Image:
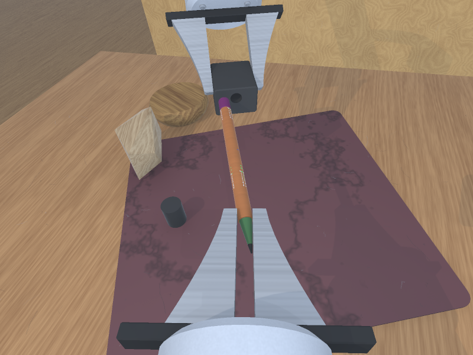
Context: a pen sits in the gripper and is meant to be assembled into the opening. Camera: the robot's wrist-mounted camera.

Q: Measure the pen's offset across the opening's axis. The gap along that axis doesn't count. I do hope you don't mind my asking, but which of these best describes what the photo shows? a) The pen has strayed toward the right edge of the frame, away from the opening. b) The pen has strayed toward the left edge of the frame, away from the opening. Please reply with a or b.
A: b
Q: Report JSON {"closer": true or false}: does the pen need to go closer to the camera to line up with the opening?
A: {"closer": false}
